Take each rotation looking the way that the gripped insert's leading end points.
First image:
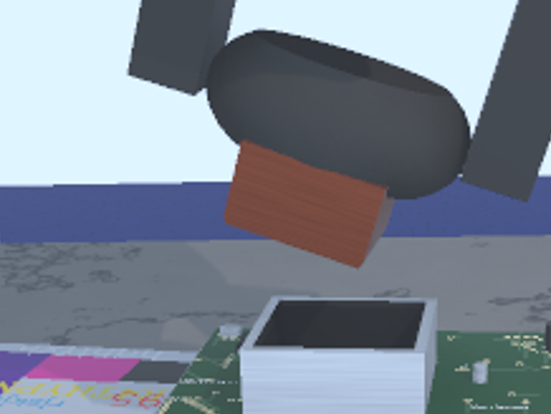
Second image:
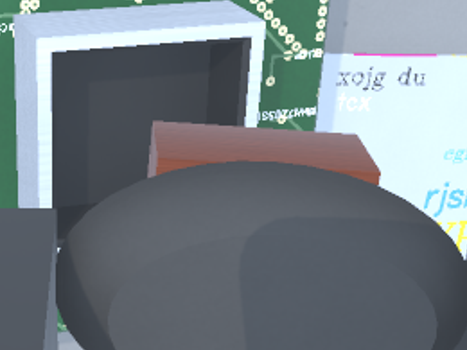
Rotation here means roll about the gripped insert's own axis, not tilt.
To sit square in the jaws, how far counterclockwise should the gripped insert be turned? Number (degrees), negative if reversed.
3
